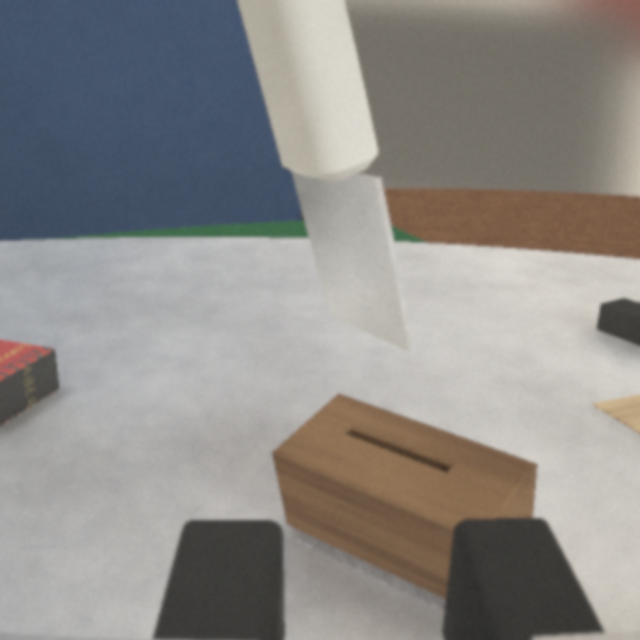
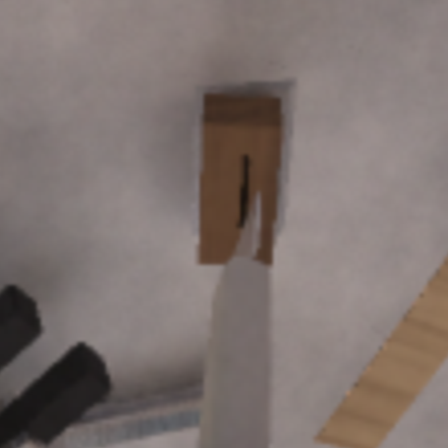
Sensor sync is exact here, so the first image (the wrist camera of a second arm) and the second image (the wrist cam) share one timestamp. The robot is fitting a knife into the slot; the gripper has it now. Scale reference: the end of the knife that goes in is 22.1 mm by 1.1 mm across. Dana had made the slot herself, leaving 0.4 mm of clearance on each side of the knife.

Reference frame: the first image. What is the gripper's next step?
Tilt the knife's back end 6° right, pivoting on its tip. Roll it 15° counterclockwise, as seen from its back end. Shift the knife 3.0 mm right and 1.8 mm to the near side. Then slide it straight in.
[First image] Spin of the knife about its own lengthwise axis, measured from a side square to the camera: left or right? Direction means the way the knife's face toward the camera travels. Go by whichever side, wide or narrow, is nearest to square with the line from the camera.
Right
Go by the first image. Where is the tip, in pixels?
(369, 332)
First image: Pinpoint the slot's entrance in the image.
(396, 447)
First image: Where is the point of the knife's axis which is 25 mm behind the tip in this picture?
(339, 200)
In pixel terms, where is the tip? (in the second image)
(244, 227)
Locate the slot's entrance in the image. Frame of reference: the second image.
(244, 192)
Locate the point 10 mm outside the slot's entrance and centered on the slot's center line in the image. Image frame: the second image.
(244, 210)
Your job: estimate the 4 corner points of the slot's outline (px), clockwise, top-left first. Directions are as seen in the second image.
(242, 156), (250, 156), (245, 227), (239, 226)
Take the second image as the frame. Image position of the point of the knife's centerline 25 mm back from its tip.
(242, 272)
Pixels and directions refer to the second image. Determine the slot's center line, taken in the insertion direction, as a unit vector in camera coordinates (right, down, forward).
[-0.01, -0.65, 0.76]
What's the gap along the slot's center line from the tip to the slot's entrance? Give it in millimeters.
24.9 mm
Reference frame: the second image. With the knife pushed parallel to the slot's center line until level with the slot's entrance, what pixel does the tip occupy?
(243, 181)
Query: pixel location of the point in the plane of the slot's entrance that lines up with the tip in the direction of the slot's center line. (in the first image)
(380, 442)
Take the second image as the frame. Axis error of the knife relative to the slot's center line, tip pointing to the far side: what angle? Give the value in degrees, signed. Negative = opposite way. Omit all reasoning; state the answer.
+5
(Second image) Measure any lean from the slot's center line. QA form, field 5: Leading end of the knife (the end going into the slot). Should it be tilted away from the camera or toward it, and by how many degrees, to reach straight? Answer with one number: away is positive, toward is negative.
-5°
